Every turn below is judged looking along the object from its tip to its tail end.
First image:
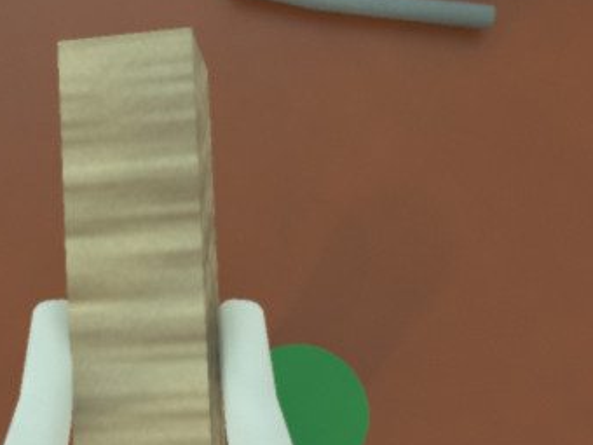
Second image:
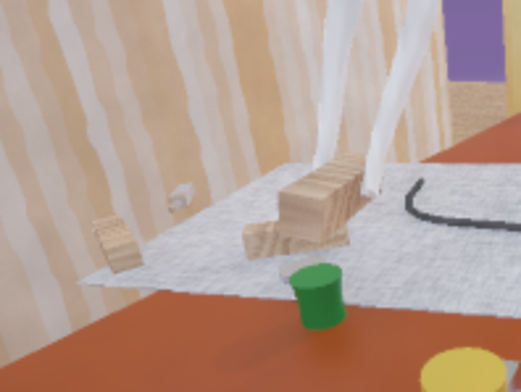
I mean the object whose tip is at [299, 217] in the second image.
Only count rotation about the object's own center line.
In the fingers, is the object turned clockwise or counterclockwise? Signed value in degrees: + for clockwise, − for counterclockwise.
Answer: 10

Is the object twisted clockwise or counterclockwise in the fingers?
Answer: Clockwise
